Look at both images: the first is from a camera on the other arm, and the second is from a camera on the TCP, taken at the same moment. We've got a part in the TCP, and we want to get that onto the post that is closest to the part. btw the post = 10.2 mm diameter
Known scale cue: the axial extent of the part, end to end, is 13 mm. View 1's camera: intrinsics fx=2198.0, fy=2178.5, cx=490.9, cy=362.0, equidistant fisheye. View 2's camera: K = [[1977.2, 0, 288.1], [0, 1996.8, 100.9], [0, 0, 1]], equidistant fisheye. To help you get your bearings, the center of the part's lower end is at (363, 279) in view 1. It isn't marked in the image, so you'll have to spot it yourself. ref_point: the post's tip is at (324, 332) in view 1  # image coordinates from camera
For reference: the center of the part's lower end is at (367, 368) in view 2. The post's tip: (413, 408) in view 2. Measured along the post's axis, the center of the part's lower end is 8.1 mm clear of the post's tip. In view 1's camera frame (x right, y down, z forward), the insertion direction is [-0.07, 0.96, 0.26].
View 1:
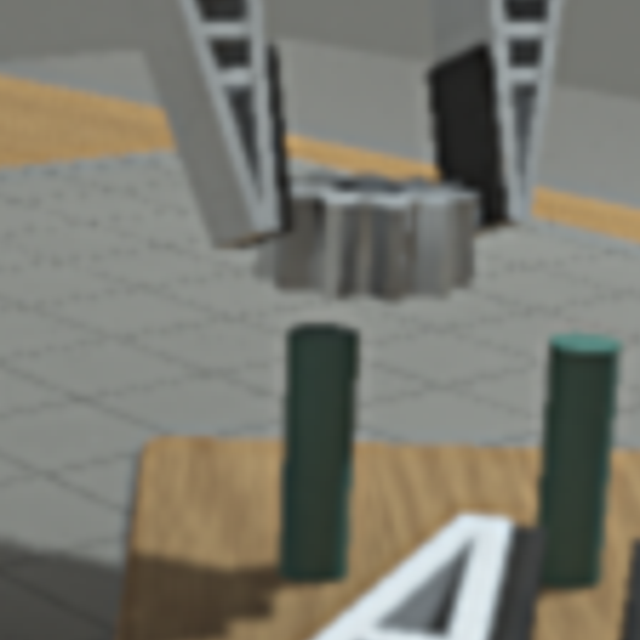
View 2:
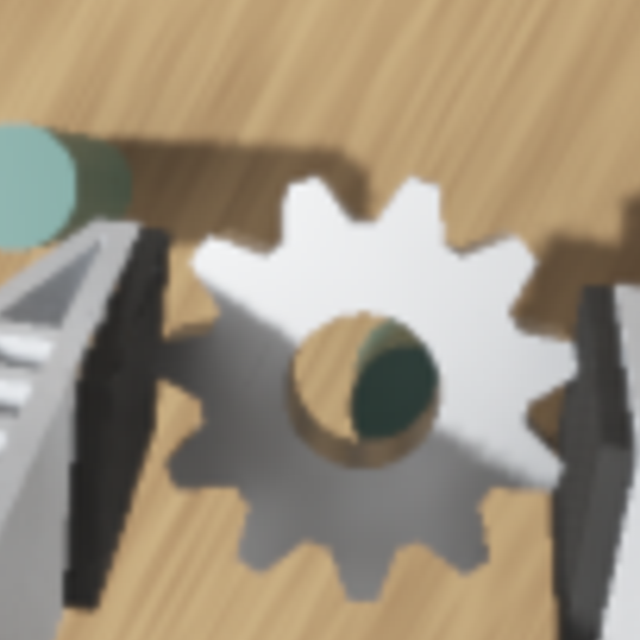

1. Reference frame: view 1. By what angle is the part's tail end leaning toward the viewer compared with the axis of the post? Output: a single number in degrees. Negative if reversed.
-1.8
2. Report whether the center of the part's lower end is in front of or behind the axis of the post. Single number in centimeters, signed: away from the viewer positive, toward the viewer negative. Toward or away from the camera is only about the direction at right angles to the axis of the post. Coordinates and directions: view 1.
-0.14
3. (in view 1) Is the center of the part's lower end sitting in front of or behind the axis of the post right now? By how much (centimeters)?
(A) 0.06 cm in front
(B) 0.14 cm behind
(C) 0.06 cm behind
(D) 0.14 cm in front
D
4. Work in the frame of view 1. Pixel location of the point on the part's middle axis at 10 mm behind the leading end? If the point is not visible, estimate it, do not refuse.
(367, 208)
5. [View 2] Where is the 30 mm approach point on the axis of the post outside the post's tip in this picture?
(419, 460)
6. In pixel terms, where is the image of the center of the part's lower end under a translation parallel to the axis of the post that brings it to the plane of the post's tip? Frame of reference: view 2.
(368, 359)
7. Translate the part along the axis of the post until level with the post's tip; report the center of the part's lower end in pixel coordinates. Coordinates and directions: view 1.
(360, 336)
